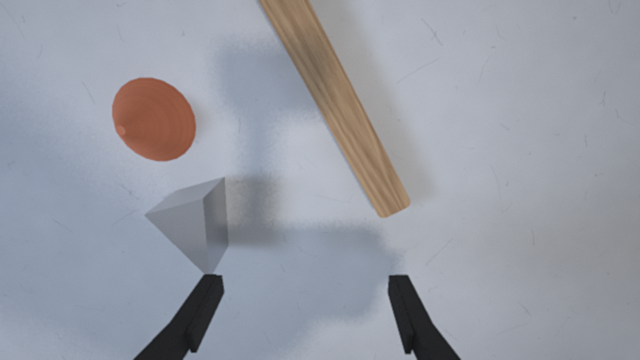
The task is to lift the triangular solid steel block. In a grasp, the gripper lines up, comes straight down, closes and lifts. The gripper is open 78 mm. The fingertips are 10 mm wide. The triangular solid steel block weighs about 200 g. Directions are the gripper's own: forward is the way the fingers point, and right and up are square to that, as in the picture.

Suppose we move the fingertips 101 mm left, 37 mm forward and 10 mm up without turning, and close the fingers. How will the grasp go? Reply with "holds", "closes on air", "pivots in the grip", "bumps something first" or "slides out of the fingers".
bumps something first

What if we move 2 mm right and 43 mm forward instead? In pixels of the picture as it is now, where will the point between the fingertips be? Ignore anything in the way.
(313, 236)

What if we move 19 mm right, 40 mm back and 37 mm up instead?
(356, 272)

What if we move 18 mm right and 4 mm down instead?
(344, 289)

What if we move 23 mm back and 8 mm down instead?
(302, 336)

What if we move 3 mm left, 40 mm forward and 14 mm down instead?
(304, 259)

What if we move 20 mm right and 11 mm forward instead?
(345, 268)

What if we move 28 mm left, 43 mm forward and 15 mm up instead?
(262, 214)
